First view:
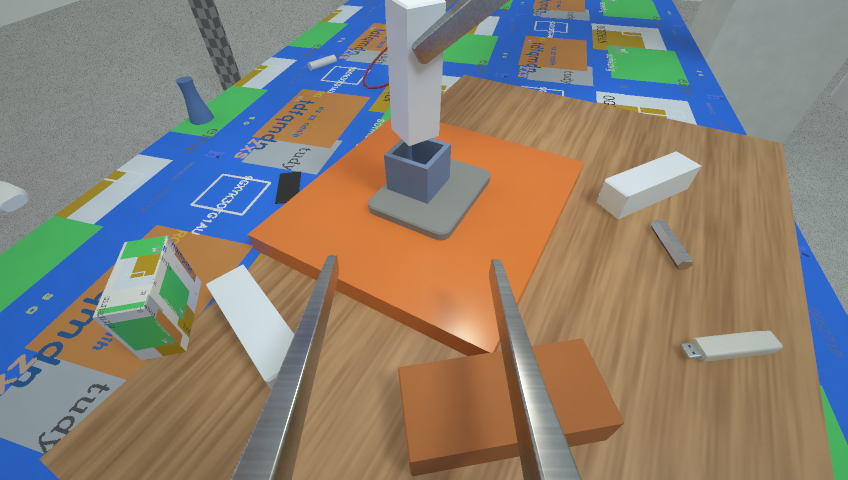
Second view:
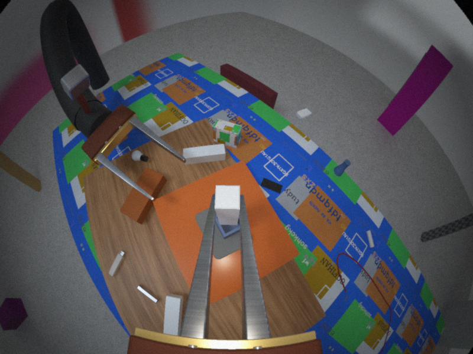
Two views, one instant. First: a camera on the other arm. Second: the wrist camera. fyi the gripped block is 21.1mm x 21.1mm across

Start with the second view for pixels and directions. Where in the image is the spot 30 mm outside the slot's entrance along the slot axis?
(230, 215)
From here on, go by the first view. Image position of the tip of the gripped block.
(415, 133)
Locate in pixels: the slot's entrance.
(418, 149)
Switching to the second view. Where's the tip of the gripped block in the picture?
(228, 216)
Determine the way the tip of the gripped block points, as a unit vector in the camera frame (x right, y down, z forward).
[-0.01, 0.39, 0.92]
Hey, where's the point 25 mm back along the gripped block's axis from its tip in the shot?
(228, 211)
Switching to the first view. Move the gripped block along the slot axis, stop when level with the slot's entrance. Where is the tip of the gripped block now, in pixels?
(415, 151)
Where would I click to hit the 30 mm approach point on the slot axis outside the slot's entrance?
(416, 105)
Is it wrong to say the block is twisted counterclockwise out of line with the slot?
Yes
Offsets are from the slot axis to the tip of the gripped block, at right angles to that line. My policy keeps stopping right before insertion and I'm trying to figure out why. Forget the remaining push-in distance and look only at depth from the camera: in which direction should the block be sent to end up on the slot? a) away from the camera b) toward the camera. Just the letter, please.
a
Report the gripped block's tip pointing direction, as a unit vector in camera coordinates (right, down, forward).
[-0.02, 0.67, 0.74]
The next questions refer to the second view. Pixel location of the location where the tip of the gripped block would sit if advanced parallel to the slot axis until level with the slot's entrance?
(228, 219)
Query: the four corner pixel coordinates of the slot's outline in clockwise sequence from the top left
(216, 216), (233, 208), (242, 225), (225, 233)
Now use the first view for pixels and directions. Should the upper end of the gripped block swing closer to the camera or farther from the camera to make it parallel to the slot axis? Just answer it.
Farther
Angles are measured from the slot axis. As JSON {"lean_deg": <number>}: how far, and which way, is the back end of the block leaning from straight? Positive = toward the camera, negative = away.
{"lean_deg": 1.8}
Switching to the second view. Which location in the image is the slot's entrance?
(229, 221)
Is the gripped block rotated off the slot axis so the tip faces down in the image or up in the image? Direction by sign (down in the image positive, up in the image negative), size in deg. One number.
-0.4
